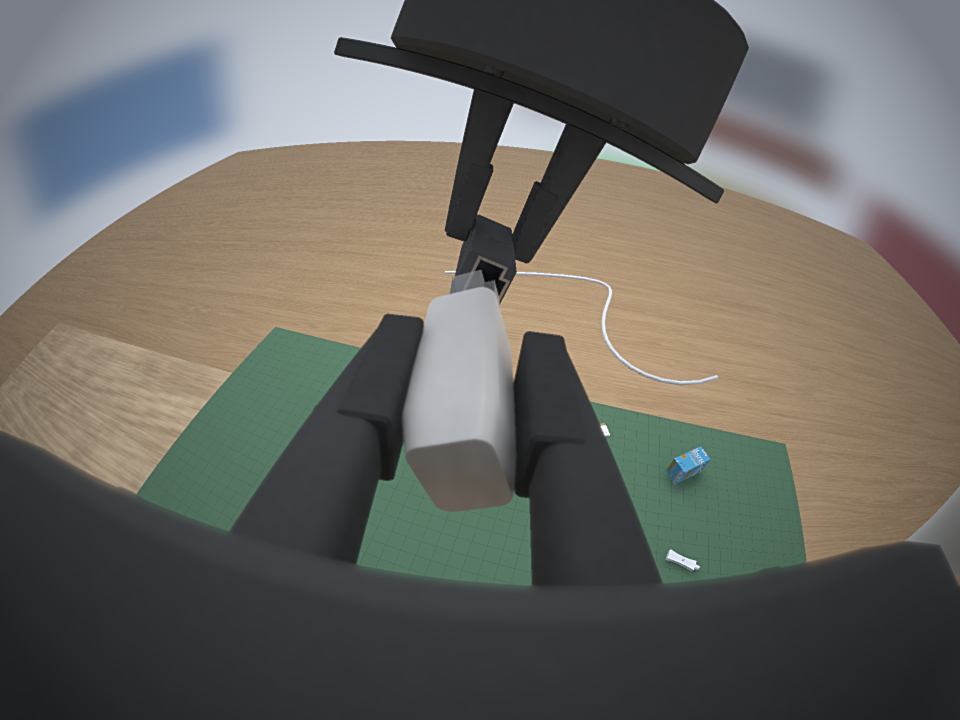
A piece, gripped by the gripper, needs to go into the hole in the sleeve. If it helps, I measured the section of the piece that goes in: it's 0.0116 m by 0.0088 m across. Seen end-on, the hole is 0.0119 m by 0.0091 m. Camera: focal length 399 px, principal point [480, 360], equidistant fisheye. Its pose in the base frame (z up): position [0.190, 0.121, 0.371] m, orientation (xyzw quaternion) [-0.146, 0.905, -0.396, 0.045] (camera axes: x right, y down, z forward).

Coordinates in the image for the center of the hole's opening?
[483, 282]
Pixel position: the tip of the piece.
[473, 294]
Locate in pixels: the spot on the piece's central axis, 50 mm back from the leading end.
[462, 472]
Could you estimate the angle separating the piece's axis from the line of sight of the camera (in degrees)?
28°
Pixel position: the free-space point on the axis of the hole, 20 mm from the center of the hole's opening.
[480, 319]
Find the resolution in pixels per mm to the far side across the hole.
3.3
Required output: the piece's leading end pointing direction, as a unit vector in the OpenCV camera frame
[0.02, -0.60, 0.80]
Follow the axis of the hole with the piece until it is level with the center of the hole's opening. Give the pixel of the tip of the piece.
[476, 268]
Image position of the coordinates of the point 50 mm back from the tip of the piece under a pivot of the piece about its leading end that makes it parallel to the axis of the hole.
[455, 468]
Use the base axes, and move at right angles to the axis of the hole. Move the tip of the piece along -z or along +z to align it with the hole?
-z
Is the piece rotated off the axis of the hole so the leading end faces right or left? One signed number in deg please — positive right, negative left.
-1
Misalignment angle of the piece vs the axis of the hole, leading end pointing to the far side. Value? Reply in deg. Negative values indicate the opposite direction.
-1
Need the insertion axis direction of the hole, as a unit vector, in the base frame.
[0.26, -0.96, -0.12]
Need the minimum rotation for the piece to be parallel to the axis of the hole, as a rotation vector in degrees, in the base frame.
[1, 0, -1]
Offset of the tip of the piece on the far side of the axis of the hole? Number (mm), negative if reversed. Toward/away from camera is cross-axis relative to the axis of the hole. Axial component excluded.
-4.1
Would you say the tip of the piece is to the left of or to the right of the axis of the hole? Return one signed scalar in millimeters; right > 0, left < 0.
-2.1
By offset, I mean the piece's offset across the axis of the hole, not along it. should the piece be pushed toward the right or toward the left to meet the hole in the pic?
toward the right
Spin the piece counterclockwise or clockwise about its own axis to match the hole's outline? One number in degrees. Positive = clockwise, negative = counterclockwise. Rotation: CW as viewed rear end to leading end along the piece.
39
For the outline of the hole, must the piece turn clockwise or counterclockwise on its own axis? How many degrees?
clockwise, 39°
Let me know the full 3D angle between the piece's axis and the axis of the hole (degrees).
1°
